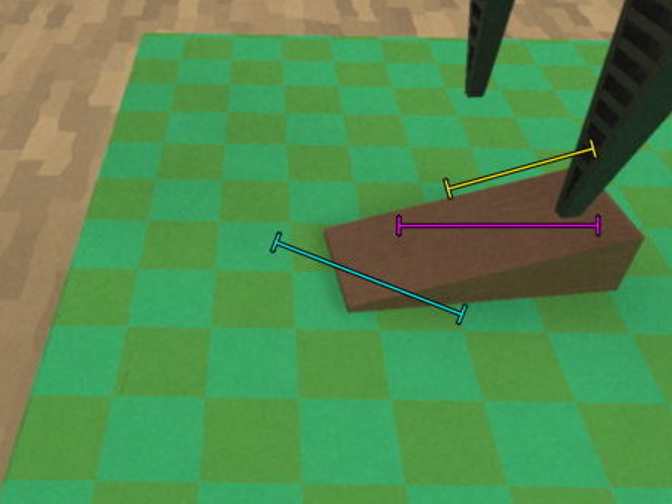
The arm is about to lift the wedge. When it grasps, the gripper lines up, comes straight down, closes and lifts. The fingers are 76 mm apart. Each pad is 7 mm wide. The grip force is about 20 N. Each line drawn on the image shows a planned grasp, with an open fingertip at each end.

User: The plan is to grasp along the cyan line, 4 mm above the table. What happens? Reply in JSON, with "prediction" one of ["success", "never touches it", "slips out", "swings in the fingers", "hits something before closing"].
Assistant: {"prediction": "slips out"}
